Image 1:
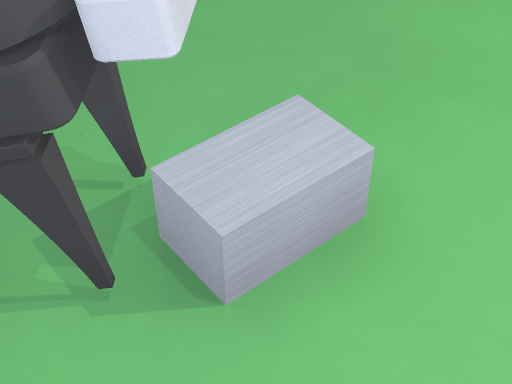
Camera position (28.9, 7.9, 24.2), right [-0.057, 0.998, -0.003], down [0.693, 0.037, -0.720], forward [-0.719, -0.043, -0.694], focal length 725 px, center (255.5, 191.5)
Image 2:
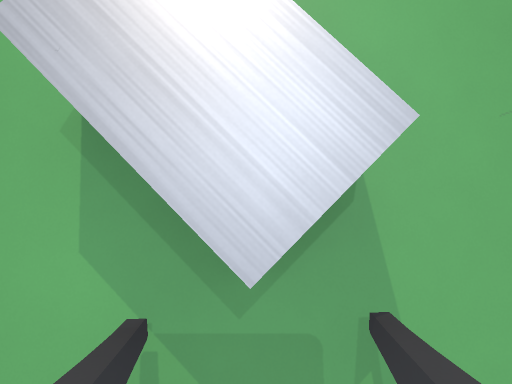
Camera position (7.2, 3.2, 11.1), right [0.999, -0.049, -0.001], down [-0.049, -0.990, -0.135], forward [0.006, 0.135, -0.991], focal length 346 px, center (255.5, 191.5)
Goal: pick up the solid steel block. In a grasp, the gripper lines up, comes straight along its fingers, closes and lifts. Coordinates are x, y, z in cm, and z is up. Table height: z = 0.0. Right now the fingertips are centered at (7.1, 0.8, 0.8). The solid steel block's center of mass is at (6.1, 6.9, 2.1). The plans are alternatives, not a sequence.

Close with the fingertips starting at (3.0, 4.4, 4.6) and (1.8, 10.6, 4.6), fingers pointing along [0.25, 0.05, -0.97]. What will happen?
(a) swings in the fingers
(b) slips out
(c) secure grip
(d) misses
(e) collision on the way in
d

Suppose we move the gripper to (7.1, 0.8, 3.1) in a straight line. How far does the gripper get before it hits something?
All the way

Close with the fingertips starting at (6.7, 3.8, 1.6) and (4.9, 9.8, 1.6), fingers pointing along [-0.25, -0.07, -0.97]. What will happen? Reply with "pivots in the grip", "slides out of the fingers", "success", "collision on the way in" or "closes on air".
collision on the way in

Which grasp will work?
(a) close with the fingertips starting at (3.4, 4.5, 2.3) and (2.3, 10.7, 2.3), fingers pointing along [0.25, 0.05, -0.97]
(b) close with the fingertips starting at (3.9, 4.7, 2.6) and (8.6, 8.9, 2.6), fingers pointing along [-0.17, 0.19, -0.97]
(b)

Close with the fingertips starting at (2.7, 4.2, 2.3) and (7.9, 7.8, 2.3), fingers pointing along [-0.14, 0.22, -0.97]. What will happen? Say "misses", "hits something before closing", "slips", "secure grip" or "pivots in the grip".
hits something before closing

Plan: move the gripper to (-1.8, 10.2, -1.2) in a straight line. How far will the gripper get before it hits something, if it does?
About 3.3 cm

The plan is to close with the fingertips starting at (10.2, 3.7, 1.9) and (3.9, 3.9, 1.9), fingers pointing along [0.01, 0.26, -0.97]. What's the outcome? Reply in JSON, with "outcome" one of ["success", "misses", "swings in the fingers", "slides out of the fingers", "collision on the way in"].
{"outcome": "slides out of the fingers"}

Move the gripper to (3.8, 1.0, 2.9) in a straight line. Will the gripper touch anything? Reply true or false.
false

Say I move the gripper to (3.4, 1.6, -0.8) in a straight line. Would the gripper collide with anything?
Yes

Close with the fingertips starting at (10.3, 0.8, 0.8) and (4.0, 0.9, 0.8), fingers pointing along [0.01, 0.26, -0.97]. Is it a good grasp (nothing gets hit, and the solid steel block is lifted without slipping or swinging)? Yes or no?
No

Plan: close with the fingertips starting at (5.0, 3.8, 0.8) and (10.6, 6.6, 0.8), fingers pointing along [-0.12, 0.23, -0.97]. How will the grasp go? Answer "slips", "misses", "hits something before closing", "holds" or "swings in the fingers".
swings in the fingers

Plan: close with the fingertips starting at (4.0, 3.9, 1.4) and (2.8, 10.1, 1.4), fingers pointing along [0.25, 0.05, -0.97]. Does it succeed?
No

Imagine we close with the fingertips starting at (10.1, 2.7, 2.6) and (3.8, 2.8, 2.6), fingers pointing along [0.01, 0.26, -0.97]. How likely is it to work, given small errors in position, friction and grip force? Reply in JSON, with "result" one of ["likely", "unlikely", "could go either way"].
{"result": "unlikely"}
